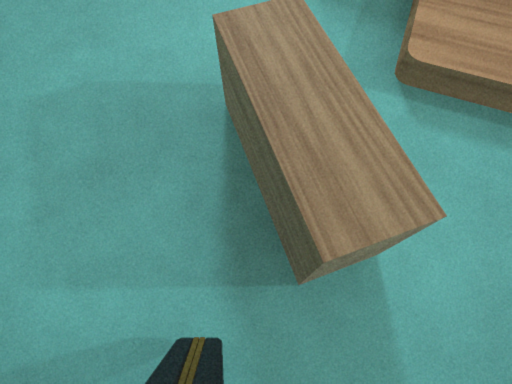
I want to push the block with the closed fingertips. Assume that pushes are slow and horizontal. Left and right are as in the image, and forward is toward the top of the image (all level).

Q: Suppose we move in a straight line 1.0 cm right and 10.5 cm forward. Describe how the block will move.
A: It slides, and turns clockwise by about 15° (seen from above).

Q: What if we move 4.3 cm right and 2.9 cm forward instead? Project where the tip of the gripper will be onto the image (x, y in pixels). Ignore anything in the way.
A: [330, 247]

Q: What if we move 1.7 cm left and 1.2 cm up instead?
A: [128, 345]
